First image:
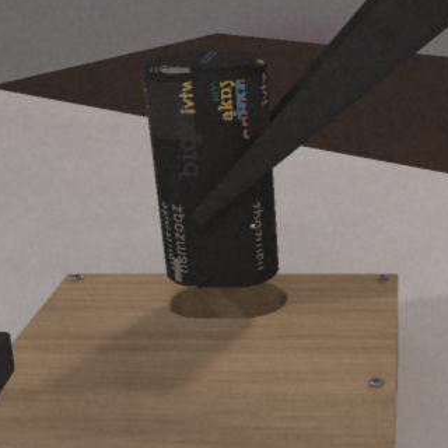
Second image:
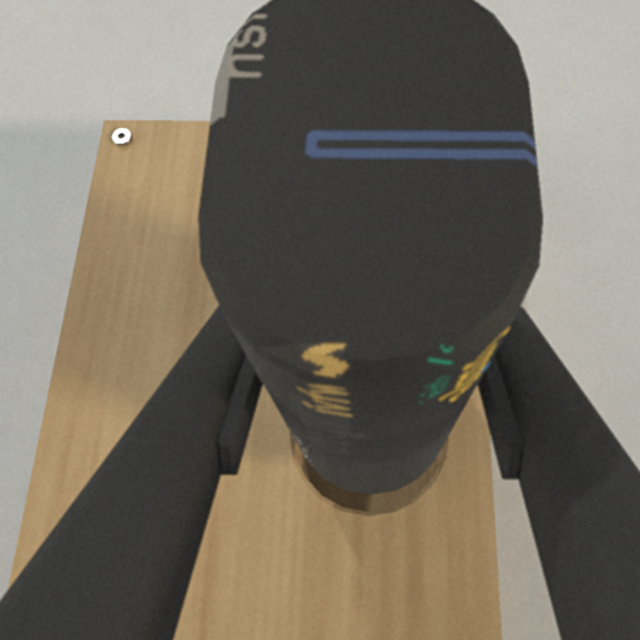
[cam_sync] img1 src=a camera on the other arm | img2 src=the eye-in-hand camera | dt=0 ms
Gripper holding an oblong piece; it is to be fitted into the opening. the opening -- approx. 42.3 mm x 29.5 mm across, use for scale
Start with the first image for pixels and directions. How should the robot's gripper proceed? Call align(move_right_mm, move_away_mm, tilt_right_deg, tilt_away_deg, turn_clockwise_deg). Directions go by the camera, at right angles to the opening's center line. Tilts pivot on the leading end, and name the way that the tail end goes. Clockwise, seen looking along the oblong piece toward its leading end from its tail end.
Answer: align(0.6, -0.4, 0, 0, 0)
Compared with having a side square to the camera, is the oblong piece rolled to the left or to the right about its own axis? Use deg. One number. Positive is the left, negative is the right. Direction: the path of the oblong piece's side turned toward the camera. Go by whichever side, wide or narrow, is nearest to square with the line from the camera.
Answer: 12
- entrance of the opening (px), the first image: (227, 299)
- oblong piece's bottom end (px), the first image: (223, 273)
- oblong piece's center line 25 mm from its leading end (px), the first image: (217, 206)
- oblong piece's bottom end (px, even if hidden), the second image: (371, 382)
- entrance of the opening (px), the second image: (369, 399)
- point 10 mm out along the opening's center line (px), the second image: (369, 386)
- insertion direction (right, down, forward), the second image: [0.01, 0.39, 0.92]
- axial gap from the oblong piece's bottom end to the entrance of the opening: 10.3 mm
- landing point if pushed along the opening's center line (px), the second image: (370, 396)
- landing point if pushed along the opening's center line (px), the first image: (225, 299)
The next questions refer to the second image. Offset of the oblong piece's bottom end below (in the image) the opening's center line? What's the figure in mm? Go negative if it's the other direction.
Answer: -0.7
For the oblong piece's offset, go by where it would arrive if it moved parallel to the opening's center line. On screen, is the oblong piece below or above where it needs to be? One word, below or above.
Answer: above
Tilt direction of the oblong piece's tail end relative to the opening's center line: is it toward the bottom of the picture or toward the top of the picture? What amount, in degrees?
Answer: 0°
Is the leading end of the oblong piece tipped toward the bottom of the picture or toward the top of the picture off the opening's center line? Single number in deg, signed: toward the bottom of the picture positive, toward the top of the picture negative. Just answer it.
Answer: 0
